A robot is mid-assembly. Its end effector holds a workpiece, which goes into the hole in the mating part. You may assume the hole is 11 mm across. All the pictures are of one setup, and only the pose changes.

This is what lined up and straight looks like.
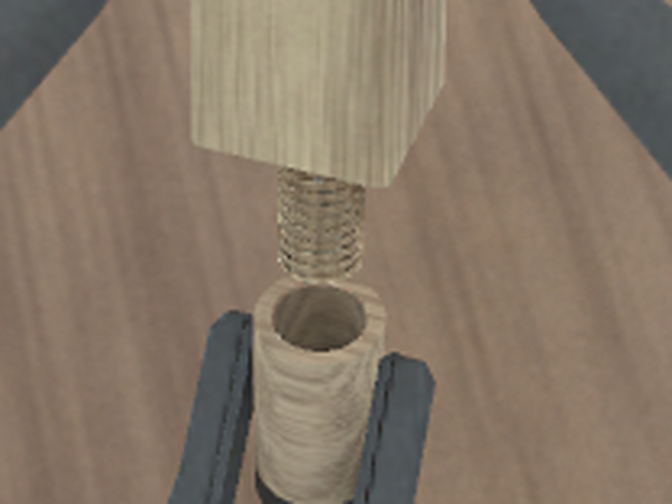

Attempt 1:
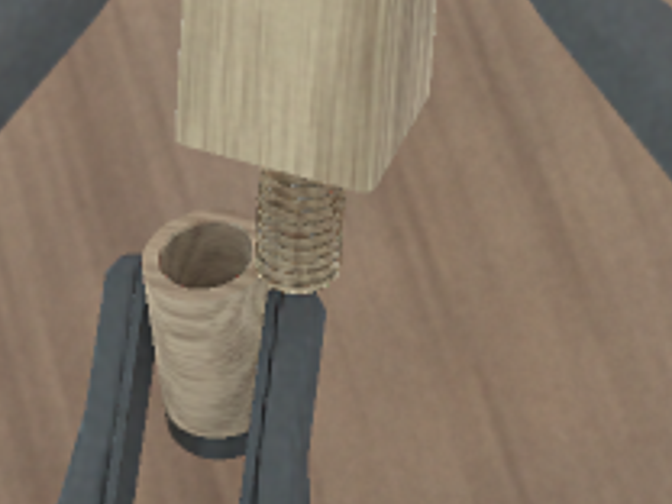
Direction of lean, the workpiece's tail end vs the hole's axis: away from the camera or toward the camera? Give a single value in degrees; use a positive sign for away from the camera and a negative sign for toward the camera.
4
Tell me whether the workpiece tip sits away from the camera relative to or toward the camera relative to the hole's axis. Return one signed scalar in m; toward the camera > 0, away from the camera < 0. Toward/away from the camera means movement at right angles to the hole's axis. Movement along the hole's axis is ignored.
0.007
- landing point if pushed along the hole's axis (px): (298, 284)

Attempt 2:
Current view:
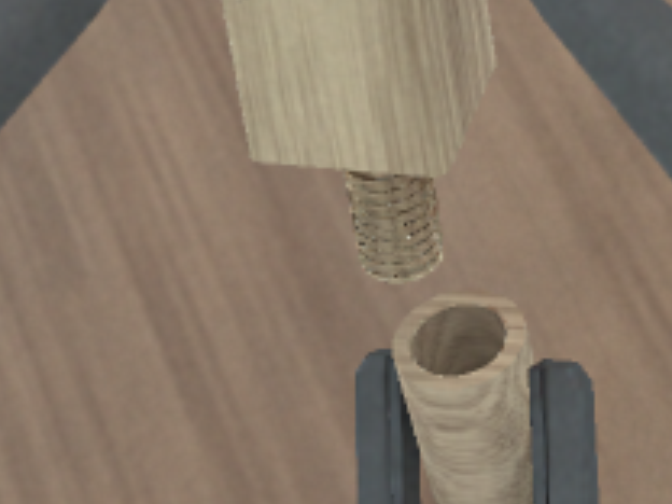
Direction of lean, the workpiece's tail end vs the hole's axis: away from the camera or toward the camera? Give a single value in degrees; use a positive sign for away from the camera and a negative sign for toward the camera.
-1
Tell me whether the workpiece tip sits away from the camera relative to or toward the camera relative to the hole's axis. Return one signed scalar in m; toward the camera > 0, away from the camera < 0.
-0.005
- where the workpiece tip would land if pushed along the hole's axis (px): (419, 317)

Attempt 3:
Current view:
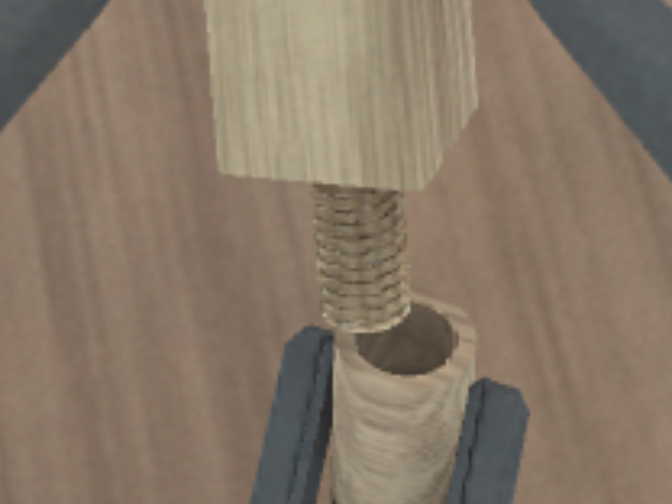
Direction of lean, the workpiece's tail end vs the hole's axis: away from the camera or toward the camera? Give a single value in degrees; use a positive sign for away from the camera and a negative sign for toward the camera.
11
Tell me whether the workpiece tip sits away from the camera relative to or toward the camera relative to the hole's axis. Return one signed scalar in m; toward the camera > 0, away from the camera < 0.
0.000
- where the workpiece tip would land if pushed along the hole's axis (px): (366, 333)

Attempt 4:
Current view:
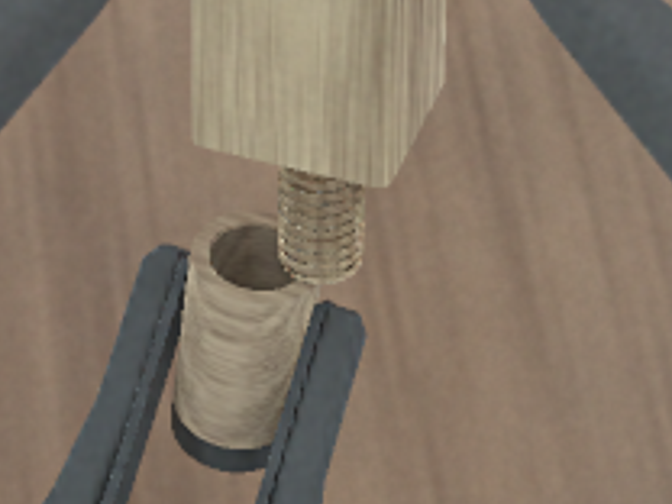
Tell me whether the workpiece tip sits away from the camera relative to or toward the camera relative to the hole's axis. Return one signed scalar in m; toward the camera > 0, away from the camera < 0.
-0.001
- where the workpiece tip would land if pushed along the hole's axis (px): (319, 262)

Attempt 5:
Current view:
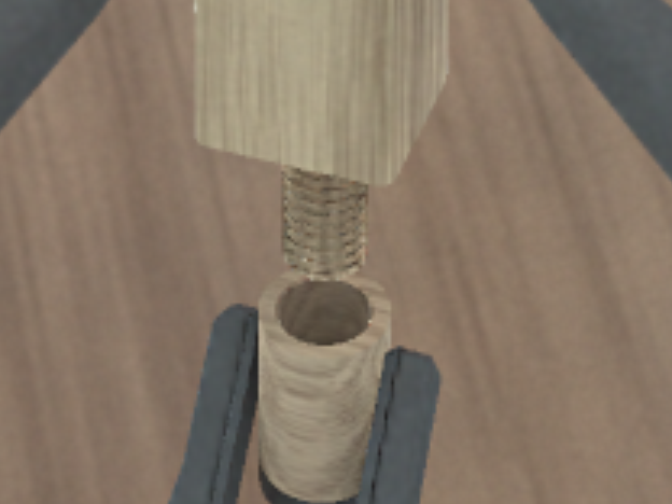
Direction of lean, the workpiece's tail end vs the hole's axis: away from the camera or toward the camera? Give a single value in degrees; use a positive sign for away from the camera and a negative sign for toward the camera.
-1
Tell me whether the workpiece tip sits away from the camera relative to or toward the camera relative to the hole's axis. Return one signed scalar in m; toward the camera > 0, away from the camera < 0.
-0.002
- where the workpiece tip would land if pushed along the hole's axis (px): (324, 297)
